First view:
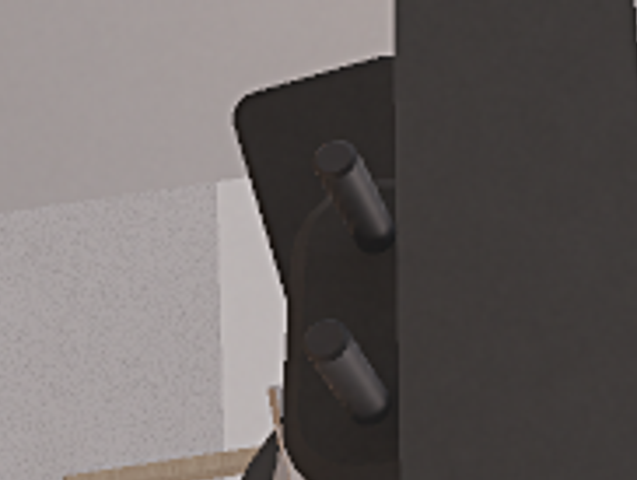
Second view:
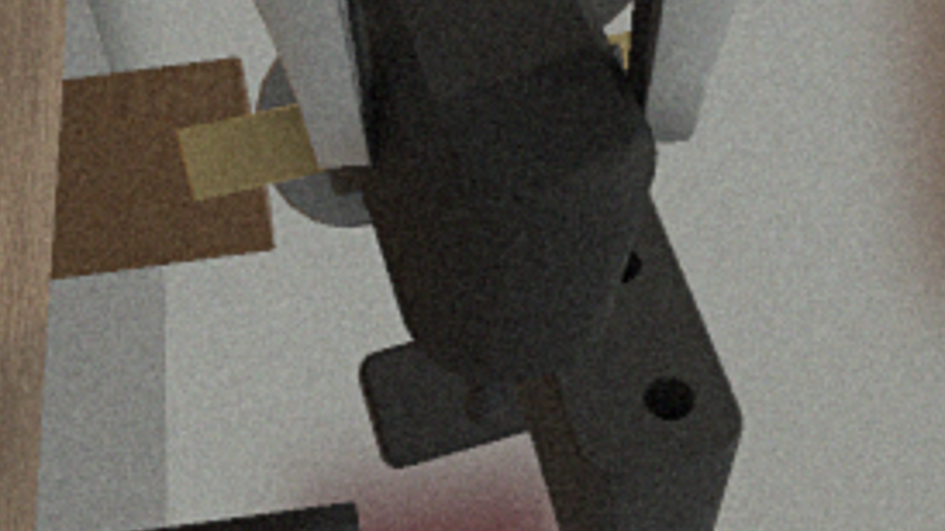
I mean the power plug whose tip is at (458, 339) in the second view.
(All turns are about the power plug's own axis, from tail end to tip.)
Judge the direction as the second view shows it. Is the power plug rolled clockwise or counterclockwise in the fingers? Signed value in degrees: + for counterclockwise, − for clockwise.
+14
